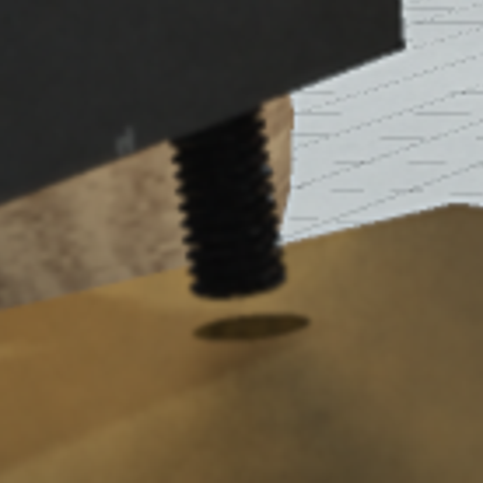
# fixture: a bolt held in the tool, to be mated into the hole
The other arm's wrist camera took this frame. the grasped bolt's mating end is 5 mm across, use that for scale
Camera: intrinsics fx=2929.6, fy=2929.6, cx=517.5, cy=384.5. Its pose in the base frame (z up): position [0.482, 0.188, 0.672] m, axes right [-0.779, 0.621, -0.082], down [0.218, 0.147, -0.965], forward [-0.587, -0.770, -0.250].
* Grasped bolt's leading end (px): (239, 287)
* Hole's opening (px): (251, 327)
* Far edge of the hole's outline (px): (249, 314)
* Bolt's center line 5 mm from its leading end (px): (225, 188)
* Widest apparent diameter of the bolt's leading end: 98 px
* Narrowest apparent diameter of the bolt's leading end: 24 px
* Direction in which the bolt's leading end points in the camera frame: [0.11, 0.95, 0.29]
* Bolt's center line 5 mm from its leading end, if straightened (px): (228, 187)
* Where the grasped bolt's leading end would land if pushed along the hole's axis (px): (243, 325)

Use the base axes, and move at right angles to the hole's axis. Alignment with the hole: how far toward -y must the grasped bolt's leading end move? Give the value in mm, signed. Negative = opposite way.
-0.7

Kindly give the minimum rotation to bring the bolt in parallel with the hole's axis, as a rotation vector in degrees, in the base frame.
[1, -3, 0]

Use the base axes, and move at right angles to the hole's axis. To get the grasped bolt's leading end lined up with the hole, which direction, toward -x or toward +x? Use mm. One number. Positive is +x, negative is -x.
0.0

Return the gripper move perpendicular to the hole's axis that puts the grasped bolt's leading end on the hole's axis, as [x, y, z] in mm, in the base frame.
[0.0, 0.7, 0.0]
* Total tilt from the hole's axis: 3°
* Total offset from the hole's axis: 0.7 mm
